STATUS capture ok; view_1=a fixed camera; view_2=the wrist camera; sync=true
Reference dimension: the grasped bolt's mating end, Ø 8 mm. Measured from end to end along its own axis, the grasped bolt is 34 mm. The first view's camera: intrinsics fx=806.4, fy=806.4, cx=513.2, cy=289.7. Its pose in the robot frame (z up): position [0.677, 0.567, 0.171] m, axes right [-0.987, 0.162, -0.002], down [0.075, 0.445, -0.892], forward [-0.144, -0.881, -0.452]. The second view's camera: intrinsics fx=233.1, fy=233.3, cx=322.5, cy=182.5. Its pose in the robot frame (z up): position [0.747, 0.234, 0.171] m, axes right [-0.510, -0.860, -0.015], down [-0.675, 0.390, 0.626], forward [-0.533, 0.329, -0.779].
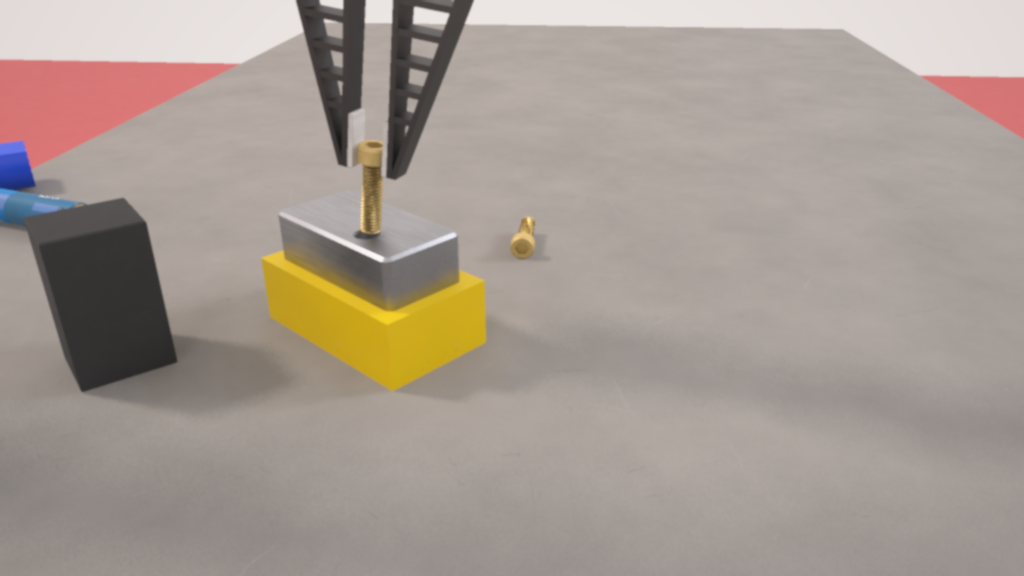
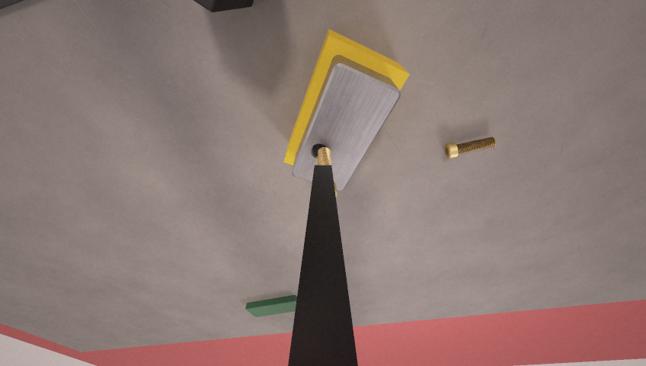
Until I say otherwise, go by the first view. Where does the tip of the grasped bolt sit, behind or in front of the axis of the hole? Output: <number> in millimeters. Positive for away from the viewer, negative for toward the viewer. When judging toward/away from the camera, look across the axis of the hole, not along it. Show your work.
The first view: leading end at [370, 229], hole at [366, 234]
The second view: leading end at [324, 152], hole at [319, 151]
Let g be the gap along the axis, d the offset away from the first view's camera, and s the offset to the right in the first view
s ≈ 1.7 mm
In the first view it looks 1.5 mm out along the axis: 0.92 g + 0.38 d = 1.5
In the second view it looks 2.9 mm across the axis (right is positive): 0.81 d + 0.58 s = 2.9
Solving: g = 0.7 mm, d = 2.4 mm
Final answer: 2.4

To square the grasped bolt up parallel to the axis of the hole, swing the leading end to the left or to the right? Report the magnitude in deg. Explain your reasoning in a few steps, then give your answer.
Leading end at [370, 229]
30 mm back along its center line: [373, 156]
If it were straight, that would be at [364, 155]
The difference has a component of 9.5 px to the right
At about 2.74 px/mm, that's 9.5 / 2.74 = 3.5 mm
Its tail end leans asin(3.5 / 30) = 7° that way, so its leading end points to the left
Final answer: right, 7 degrees

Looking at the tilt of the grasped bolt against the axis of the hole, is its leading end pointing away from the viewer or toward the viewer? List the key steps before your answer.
If it were straight, the grasped bolt would be seen about 68° from end-on
It's seen about 65° from end-on
Its tail end leans 68 - 65 = 3° toward the viewer, so its leading end points away from the viewer
Final answer: away

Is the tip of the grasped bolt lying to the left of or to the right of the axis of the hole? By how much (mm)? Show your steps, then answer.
Leading end at [370, 229], hole at [366, 234]
Gap along the axis ≈ 0.6 mm
Pushed straight in, it lands at [370, 231]
Its miss has a component of 4.4 px to the right
Scale that way ≈ 2.62 px/mm
Offset = 4.4 / 2.62 = 1.7 mm
Final answer: right, 1.7 mm
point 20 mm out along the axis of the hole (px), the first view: [362, 184]
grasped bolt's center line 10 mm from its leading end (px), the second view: [324, 163]
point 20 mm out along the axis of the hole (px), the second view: [318, 170]
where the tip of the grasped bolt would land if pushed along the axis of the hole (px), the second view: [324, 151]
